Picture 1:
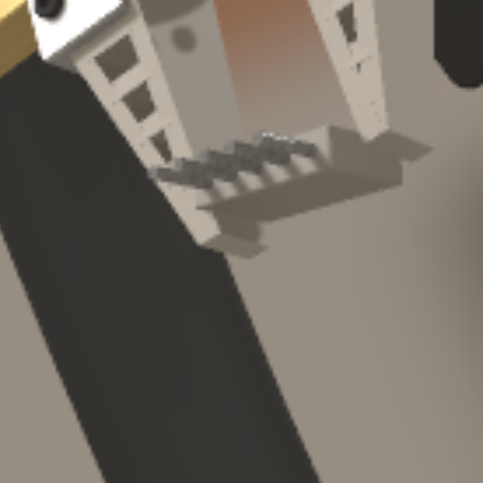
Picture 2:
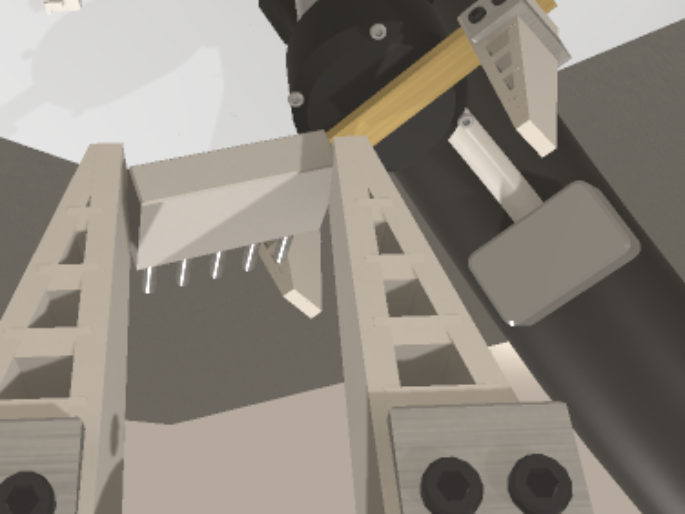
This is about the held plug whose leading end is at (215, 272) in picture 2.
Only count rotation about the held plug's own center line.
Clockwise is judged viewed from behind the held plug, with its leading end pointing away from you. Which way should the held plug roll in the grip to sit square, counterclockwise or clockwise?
Clockwise
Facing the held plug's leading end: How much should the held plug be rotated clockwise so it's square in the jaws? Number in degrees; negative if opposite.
-17
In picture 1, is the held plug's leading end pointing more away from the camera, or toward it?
Toward
